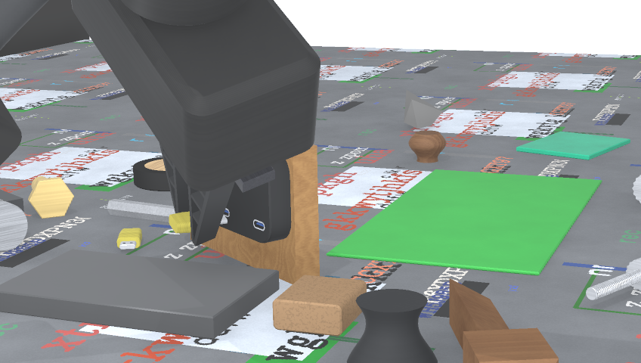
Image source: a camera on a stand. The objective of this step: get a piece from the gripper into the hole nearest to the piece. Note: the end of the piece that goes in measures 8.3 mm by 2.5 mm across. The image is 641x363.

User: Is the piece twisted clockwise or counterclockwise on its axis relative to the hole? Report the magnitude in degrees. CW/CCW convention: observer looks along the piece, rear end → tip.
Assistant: Can't tell exactly from this view: probably between 37° clockwise and 9° clockwise. A closer look or another angle would help.

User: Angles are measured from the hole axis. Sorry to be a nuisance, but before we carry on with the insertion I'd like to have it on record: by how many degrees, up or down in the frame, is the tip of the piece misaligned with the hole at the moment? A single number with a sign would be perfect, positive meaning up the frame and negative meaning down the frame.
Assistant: -4°

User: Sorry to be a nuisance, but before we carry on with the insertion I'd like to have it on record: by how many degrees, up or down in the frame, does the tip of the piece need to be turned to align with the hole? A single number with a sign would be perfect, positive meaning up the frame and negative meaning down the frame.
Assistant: +4°

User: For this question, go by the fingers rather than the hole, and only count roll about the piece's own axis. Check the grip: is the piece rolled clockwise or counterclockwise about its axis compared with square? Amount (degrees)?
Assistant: Hard to tell from this view: somewhere between 1° clockwise and 26° counterclockwise. A closer look or another angle would help.

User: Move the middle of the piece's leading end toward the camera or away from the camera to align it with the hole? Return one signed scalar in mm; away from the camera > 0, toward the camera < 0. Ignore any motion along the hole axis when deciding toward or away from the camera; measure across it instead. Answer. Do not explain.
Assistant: 1

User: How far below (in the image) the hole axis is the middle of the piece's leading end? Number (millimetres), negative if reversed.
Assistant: 3

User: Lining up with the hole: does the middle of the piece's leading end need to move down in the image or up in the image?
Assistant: Up

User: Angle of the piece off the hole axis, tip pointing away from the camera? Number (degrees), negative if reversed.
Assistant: -6

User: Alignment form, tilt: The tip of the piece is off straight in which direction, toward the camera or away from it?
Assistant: The tip is off straight by 6° toward the camera.

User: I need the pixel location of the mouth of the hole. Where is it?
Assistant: x=224, y=211

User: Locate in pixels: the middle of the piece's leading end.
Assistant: x=224, y=217

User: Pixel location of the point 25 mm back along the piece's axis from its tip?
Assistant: x=176, y=223

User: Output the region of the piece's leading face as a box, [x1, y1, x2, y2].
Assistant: [221, 212, 227, 223]

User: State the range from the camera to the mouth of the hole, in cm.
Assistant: 58.0 cm

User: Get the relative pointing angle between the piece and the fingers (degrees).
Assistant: 75°

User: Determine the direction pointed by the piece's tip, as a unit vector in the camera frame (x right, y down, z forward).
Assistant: [0.88, -0.10, 0.46]

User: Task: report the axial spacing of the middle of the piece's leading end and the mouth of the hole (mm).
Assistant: 1 mm

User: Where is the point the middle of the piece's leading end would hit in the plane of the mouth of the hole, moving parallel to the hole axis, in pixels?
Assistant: x=226, y=217

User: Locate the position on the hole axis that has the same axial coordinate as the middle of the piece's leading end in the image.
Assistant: x=221, y=212

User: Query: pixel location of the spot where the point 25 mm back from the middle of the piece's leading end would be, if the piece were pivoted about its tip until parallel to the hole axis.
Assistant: x=178, y=226
